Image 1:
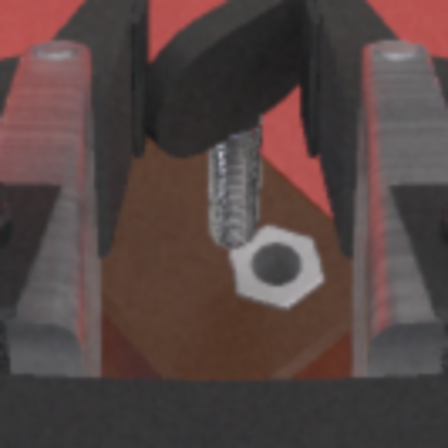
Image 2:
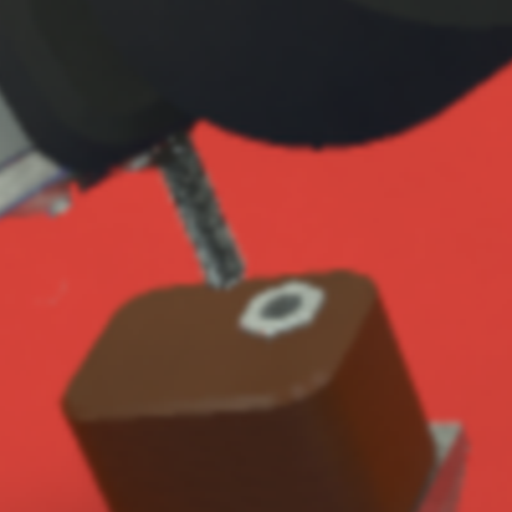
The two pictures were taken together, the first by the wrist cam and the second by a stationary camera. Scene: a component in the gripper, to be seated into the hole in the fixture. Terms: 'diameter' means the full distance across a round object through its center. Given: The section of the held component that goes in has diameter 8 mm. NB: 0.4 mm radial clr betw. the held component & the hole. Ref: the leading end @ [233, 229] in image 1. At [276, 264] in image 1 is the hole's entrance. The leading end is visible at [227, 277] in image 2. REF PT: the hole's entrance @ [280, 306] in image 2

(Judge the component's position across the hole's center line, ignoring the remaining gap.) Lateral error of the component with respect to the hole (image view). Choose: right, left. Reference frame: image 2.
Left
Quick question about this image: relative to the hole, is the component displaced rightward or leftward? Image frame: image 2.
It's displaced leftward.
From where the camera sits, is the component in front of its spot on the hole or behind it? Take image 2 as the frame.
in front
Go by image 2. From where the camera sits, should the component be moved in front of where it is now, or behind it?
behind
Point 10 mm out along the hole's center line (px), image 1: [279, 232]
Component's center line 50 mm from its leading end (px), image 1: [236, 12]
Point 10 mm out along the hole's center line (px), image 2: [263, 263]
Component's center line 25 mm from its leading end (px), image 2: [180, 165]
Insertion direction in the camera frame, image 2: [0.35, 0.77, 0.53]
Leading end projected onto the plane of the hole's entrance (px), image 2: [248, 327]
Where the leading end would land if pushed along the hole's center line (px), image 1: [232, 265]
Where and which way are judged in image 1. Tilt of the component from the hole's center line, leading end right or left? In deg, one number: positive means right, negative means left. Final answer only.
0.4
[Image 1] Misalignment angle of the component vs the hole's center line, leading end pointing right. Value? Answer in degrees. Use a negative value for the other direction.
0.4
